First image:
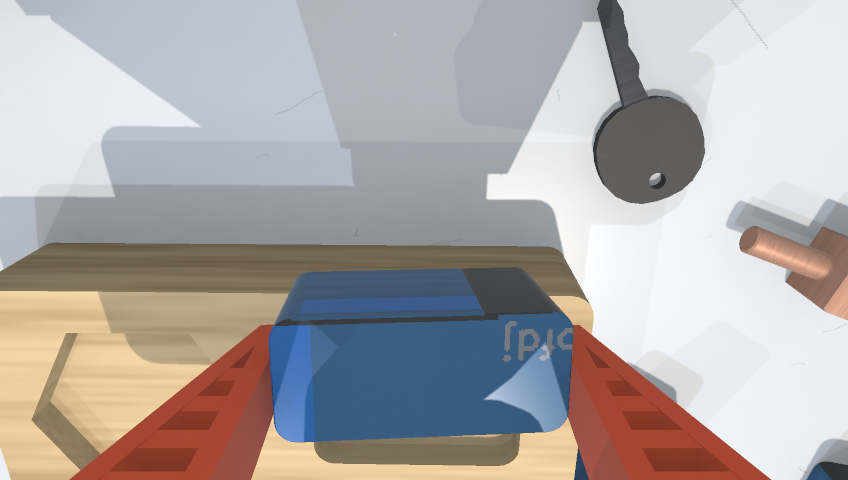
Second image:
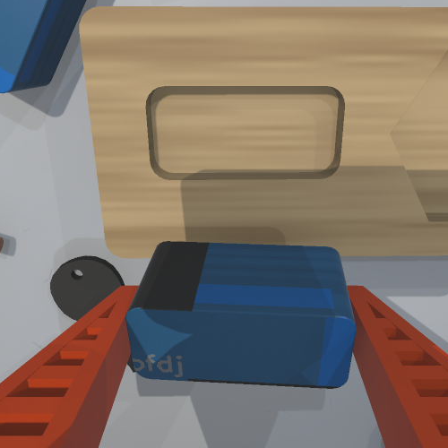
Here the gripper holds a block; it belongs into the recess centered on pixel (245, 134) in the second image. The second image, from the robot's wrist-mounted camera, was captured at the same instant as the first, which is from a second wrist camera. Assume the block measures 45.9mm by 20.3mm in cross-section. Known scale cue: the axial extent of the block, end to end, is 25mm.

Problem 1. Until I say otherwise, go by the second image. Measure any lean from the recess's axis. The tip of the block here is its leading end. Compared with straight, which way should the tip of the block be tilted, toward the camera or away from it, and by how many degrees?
Away from the camera, 8°

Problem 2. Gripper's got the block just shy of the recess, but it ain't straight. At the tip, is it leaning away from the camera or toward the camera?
Toward

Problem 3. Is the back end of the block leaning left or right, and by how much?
Left, 6°

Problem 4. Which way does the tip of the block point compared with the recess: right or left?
Right

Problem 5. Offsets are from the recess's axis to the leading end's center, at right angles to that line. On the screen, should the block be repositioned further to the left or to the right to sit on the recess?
It should be repositioned further to the right.

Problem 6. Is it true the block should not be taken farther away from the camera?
Yes

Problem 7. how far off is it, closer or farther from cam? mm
farther, 34.2 mm

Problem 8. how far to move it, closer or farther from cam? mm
closer, 34.2 mm
